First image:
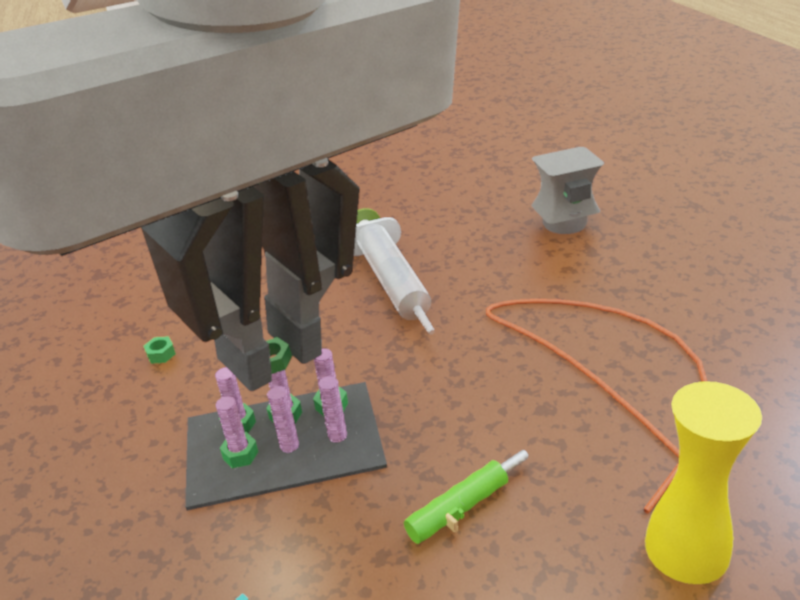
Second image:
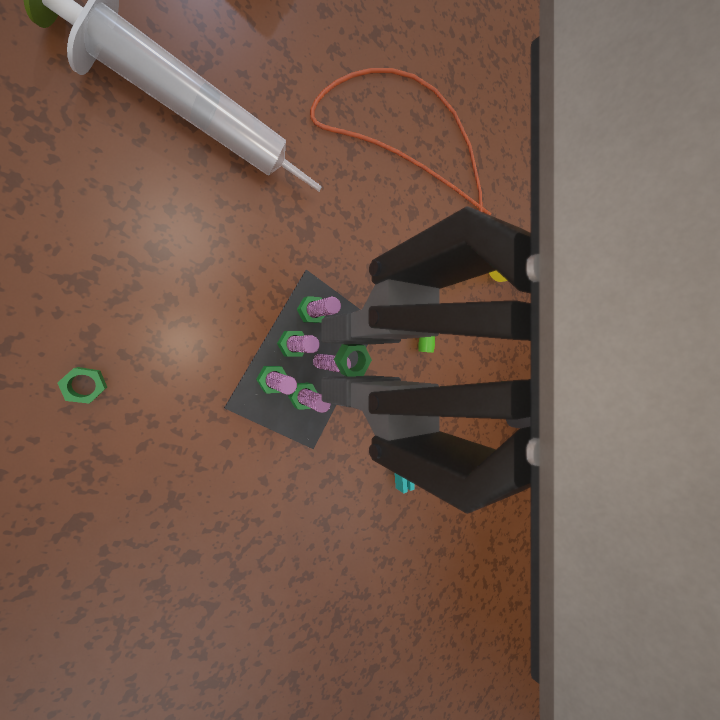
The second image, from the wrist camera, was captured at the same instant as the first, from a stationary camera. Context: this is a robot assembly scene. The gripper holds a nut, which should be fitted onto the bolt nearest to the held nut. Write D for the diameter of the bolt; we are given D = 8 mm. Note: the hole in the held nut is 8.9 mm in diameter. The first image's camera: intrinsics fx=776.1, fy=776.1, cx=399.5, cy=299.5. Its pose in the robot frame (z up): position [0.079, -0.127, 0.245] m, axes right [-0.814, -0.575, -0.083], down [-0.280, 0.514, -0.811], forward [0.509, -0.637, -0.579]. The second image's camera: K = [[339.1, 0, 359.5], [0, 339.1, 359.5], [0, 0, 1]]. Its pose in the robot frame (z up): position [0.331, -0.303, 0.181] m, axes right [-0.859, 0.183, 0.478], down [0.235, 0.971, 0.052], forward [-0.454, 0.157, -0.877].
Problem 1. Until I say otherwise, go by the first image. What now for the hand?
Swing the nut's back end 6 degrees right and 3 degrees away from the camera, pivoting on its leading end. Move the nut 1.7 mm left and 4.5 mm towards the camera. Then push it straight on.
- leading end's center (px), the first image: [274, 362]
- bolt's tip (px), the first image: [277, 392]
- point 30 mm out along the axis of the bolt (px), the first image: [263, 333]
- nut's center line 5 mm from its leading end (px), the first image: [271, 353]
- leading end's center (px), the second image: [349, 358]
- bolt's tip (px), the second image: [344, 364]
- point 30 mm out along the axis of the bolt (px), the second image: [378, 369]
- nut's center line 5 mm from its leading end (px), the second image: [354, 360]
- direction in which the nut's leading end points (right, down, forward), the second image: [-0.47, -0.17, 0.87]
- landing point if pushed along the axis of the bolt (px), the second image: [337, 357]
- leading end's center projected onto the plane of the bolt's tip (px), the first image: [279, 384]
